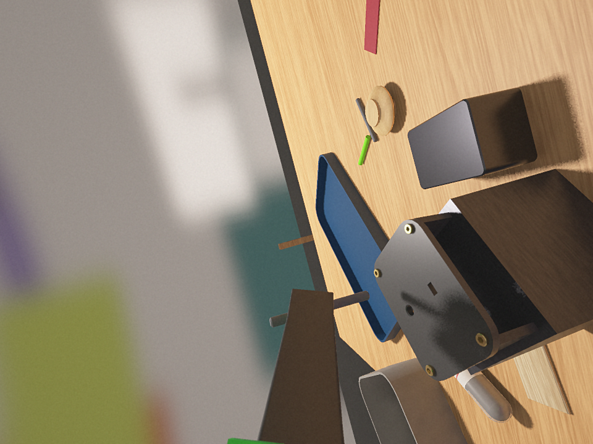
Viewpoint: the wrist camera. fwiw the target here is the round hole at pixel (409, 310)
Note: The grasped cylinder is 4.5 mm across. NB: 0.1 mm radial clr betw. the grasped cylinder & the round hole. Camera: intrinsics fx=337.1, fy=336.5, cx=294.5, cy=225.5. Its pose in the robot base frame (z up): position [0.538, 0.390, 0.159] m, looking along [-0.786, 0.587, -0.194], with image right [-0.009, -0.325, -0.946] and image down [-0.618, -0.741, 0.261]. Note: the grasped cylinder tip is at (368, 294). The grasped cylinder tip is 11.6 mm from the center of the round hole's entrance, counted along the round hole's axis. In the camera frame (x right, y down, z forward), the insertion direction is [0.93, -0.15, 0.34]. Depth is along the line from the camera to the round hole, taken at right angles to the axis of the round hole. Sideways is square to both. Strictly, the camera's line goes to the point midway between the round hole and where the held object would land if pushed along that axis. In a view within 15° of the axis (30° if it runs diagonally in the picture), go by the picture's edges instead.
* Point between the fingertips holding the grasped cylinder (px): (311, 310)
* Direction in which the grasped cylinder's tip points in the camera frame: [0.95, -0.21, 0.24]
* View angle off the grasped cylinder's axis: 68°
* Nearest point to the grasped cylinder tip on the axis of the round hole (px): (388, 317)
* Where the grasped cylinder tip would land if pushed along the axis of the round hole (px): (388, 289)

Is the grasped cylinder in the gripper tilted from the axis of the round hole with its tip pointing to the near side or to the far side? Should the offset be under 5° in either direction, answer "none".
Near side

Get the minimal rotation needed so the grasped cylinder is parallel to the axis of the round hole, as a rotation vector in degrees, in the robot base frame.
[1, 7, 0]

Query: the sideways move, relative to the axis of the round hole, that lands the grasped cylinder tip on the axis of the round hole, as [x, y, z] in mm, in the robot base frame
[5.9, -14.9, -1.2]

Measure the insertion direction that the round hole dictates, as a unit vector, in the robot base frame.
[-0.18, 0.01, -0.98]

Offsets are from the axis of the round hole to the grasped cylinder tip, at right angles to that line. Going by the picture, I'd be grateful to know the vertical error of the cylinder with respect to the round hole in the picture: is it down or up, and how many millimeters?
Up, 12 mm

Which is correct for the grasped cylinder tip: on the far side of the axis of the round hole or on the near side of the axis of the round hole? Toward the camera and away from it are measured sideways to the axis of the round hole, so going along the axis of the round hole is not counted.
Far side

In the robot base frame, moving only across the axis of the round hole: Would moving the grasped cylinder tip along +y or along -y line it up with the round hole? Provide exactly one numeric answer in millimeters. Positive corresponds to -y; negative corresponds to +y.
+15
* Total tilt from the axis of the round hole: 7°
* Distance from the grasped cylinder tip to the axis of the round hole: 16 mm
